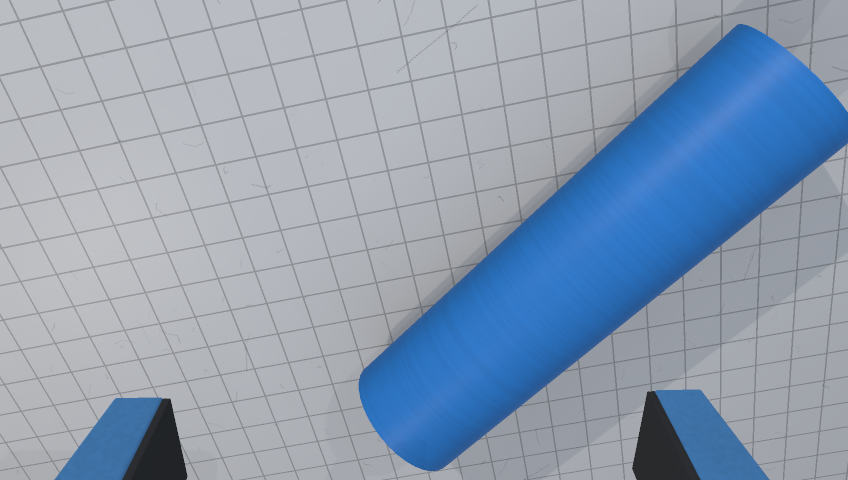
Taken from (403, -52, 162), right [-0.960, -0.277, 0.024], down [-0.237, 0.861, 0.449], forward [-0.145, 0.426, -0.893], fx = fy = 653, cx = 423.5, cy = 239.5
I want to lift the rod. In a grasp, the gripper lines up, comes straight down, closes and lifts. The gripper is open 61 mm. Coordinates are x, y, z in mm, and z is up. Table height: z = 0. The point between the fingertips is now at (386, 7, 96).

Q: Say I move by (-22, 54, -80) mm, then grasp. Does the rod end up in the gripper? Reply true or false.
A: false
